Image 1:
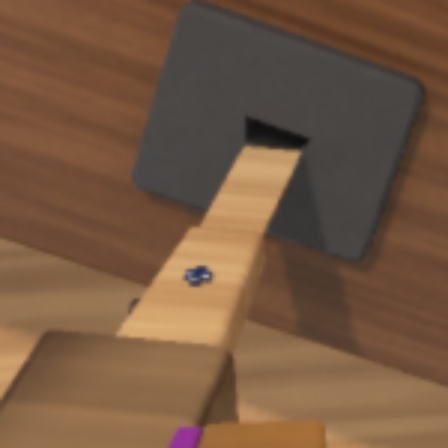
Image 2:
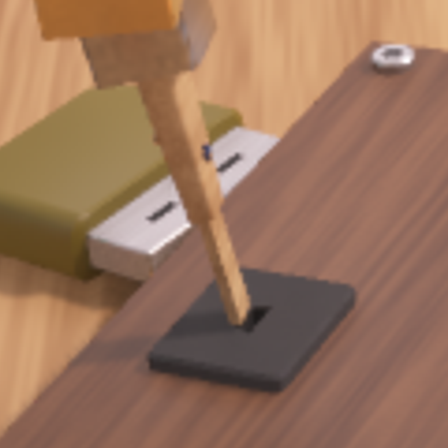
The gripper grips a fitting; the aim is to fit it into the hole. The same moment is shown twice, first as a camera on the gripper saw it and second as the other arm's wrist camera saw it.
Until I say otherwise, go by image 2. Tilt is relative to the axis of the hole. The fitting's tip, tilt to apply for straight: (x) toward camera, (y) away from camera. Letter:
y

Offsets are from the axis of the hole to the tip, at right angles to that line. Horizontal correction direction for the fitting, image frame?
right

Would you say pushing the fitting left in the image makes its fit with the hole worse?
Yes

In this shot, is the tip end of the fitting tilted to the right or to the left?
It's tilted to the right.

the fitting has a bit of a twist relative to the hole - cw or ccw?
ccw

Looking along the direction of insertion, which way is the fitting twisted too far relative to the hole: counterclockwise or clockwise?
counterclockwise

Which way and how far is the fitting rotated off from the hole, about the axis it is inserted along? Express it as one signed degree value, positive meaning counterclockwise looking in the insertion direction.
+16.7°
